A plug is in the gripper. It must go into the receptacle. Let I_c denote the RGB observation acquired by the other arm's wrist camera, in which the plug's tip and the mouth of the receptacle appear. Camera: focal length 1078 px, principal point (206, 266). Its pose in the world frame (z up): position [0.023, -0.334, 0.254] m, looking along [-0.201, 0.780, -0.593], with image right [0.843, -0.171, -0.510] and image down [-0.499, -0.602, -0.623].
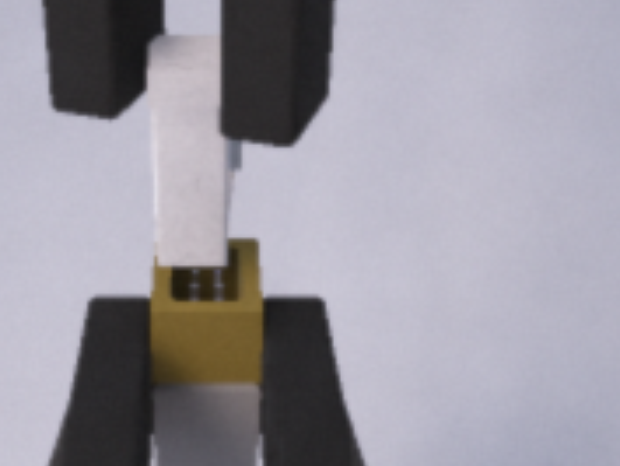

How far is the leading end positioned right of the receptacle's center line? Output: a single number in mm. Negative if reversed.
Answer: -1.7
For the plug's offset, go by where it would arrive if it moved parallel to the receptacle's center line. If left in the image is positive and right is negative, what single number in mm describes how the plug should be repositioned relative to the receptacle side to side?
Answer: -1.7 mm
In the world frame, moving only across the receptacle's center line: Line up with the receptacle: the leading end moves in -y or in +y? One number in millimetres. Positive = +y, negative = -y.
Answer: -3.3
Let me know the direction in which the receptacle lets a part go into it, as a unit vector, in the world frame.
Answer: [-0.53, -0.05, -0.85]
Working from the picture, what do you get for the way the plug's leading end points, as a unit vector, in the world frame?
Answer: [-0.51, 0.02, -0.86]
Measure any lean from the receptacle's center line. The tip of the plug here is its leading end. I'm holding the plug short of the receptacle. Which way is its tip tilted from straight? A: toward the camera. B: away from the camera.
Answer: B
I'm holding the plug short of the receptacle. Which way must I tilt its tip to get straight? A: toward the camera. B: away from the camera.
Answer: A
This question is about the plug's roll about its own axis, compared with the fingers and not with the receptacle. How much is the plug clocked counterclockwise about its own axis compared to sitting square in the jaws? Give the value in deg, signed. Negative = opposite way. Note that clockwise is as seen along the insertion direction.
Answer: +20.6
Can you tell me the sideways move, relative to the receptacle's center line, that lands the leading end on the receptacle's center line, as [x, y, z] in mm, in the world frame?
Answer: [1.1, -3.3, -0.5]
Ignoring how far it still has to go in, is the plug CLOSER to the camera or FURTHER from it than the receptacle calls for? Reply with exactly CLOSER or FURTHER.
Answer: FURTHER
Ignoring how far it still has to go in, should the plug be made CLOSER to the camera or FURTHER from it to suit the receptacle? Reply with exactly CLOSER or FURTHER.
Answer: CLOSER
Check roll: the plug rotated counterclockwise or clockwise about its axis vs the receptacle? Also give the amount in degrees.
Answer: counterclockwise, 0.5°
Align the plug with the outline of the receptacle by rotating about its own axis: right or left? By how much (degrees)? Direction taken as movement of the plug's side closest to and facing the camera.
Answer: left, 0.5°
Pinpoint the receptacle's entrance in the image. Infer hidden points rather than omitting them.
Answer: (206, 273)
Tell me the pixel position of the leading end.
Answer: (192, 240)
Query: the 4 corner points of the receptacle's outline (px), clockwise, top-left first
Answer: (172, 247), (241, 247), (243, 300), (169, 300)
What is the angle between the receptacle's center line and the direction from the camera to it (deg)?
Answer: 55.1°
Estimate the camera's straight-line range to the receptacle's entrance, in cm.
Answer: 13.2 cm
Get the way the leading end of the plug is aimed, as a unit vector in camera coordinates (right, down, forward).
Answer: [0.00, 0.78, 0.63]
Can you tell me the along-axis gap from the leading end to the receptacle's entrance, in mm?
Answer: 2.9 mm
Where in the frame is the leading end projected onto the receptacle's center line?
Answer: (206, 253)
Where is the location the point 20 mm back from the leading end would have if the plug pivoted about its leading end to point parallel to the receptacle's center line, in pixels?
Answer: (191, 91)
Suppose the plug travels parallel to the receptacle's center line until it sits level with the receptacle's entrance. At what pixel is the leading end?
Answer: (192, 259)
